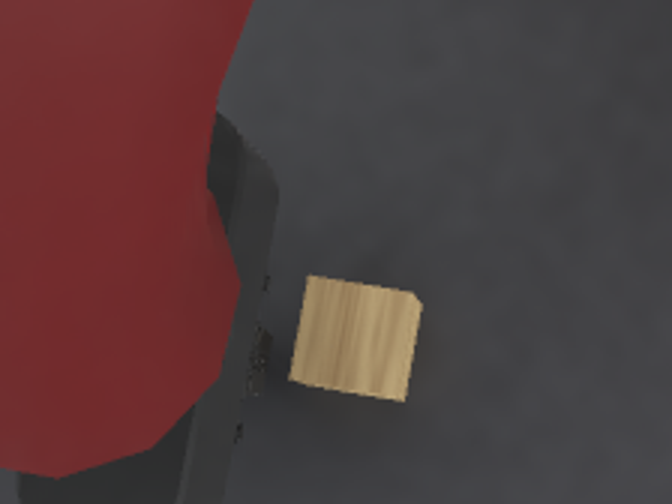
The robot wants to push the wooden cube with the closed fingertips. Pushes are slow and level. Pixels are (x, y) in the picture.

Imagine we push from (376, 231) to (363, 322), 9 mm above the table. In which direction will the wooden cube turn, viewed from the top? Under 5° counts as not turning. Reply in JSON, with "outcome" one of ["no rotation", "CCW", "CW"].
{"outcome": "no rotation"}
